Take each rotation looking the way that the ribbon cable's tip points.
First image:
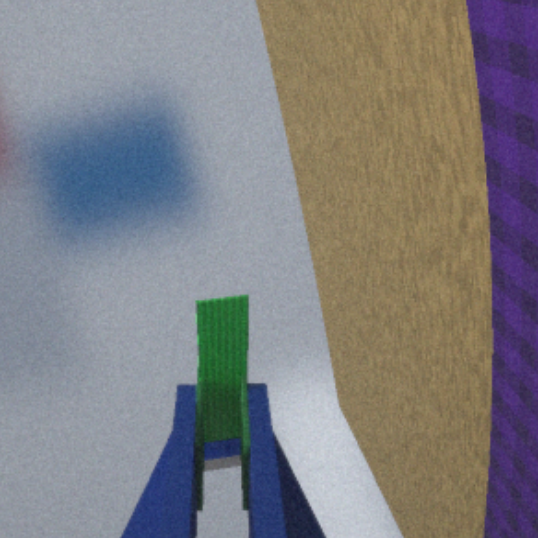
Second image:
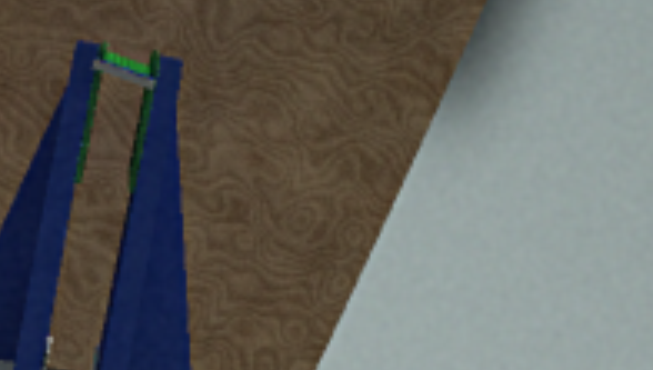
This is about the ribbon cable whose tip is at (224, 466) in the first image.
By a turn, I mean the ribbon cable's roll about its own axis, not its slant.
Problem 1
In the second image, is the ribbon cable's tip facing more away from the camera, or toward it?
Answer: Toward
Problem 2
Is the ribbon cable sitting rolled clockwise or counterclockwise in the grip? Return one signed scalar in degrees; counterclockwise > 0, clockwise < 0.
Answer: 10
